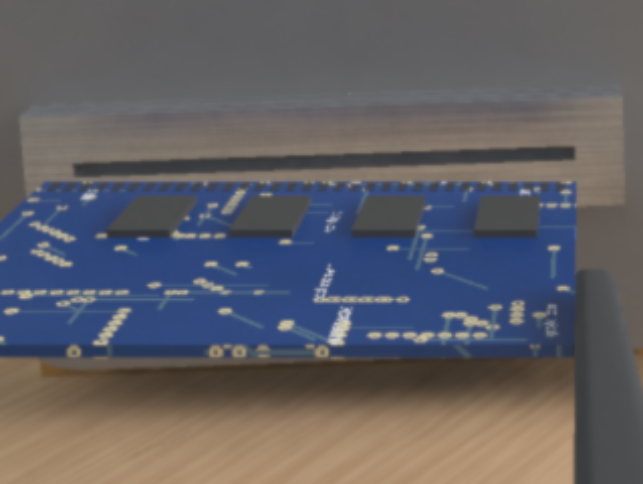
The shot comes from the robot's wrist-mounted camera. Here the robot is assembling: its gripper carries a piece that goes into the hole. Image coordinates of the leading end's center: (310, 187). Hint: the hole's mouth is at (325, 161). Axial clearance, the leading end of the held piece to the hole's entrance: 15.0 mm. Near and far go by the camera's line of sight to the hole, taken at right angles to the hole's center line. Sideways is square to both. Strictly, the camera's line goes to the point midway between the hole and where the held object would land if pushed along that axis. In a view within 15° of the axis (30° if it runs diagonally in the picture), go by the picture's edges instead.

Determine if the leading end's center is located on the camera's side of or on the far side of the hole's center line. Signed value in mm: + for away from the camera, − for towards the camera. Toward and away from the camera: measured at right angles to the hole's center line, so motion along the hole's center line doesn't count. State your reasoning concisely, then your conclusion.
Leading end at (310, 187), hole at (325, 161)
Gap along the axis ≈ 15.0 mm
Pushed straight in, it lands at (324, 153)
Its miss has a component of 7.8 px towards the camera
Scale that way ≈ 7.04 px/mm
Offset = 7.8 / 7.04 = 1.1 mm
So: -1.1
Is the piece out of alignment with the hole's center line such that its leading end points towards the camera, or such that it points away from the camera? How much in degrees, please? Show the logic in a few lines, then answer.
Leading end at (310, 187)
50 mm back along its center line: (233, 326)
If it were straight, that would be at (250, 344)
The difference has a component of 11.5 px towards the camera
At about 9.46 px/mm, that's 11.5 / 9.46 = 1.2 mm
Its rear end leans asin(1.2 / 50) = 1° that way, so its leading end points away from the camera
So: Away, 1 degree
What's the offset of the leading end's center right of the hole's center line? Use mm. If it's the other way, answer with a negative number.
-0.6
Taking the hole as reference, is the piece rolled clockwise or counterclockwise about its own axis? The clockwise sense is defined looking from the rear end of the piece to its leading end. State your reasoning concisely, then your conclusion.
Across its leading end, its midline runs from (55, 187) to (566, 187)
Matched to the hole, that would run from (56, 194) to (566, 180)
So it's rolled about 2° clockwise
So: Clockwise
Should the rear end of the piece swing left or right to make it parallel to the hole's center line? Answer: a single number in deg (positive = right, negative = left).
2
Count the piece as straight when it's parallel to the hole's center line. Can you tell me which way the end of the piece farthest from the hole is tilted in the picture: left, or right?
Left
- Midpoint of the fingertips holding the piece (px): (246, 285)
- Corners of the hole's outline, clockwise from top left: (78, 162), (569, 145), (569, 160), (80, 177)
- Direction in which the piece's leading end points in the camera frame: [0.00, -0.15, 0.99]
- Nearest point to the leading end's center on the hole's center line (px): (312, 196)
